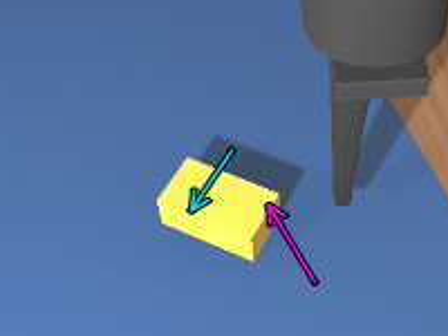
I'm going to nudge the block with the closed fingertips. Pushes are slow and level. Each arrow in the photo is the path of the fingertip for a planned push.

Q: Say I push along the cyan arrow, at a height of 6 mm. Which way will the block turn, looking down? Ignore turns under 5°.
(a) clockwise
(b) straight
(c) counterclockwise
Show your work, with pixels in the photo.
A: The push goes from [232, 150] to [191, 210].
In the photo, it goes mostly down.
The center of mass is at [219, 208].
The push's line passes left of the center of mass.
Pushing down, left of the center of mass, turns it counterclockwise.
Answer: c
